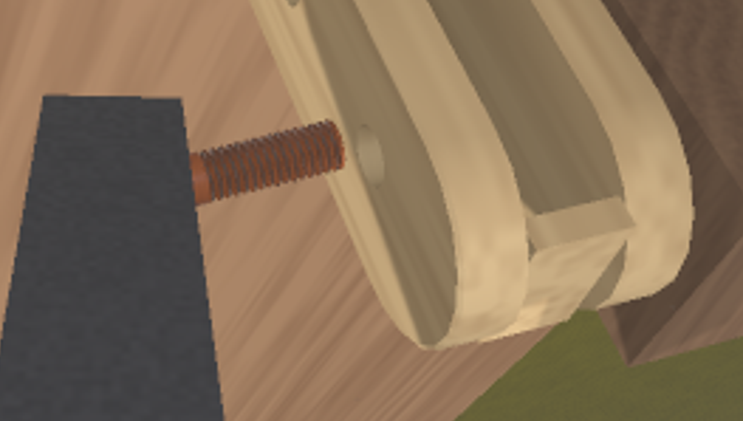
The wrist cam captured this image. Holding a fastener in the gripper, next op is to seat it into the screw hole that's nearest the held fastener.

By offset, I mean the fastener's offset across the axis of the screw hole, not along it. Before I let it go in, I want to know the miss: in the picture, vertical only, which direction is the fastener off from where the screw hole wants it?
Up

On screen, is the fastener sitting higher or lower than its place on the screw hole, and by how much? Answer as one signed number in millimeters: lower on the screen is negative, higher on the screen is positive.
+2 mm
